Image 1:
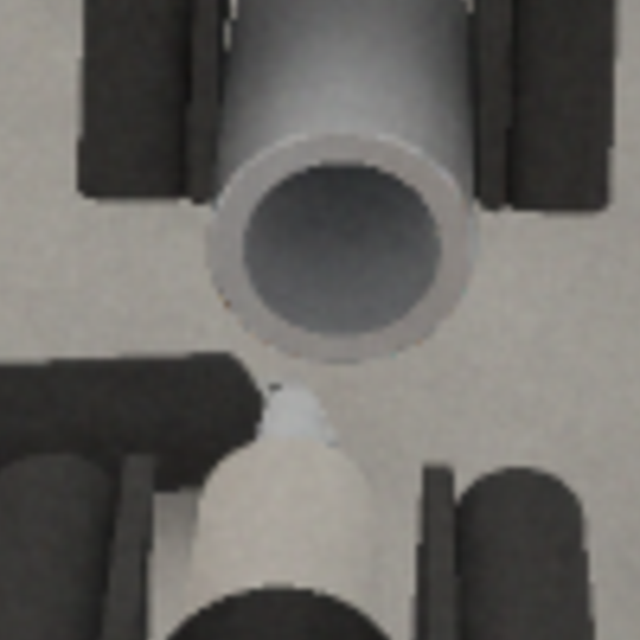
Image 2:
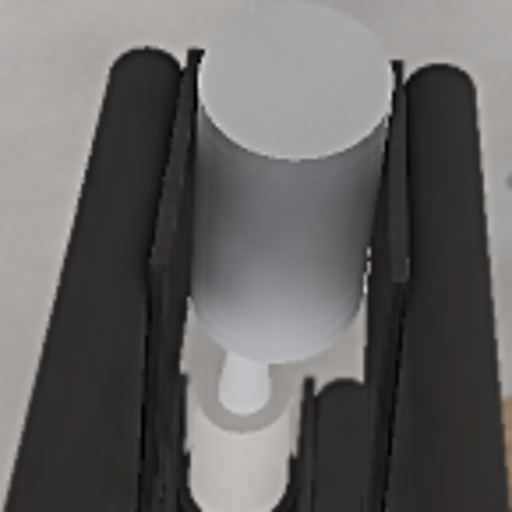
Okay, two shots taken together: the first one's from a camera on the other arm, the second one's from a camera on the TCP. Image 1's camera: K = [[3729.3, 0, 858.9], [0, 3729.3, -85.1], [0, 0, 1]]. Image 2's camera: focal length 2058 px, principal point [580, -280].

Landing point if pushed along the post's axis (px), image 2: [271, 363]
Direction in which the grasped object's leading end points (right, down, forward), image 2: [-0.15, 0.73, 0.67]
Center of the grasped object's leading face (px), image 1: [342, 250]
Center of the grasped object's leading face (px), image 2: [277, 286]

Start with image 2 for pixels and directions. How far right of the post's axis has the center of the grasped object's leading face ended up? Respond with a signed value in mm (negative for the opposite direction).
2.2

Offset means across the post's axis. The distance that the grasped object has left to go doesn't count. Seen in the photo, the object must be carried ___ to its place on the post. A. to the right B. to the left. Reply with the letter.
B
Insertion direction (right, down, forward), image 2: [-0.14, 0.74, 0.65]
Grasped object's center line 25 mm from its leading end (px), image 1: [350, 55]
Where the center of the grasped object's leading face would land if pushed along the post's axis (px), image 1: [339, 354]

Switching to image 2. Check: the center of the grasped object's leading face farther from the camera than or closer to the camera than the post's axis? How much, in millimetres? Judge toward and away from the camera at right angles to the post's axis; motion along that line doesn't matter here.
Closer, 3.3 mm
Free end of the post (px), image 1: [292, 410]
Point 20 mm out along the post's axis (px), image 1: [301, 237]
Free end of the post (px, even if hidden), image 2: [248, 328]

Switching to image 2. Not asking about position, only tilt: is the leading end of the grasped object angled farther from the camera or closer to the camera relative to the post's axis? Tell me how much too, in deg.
Farther, 1 degree

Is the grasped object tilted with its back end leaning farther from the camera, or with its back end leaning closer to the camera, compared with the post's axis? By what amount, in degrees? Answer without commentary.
Closer, 1 degree
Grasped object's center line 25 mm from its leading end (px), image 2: [293, 108]
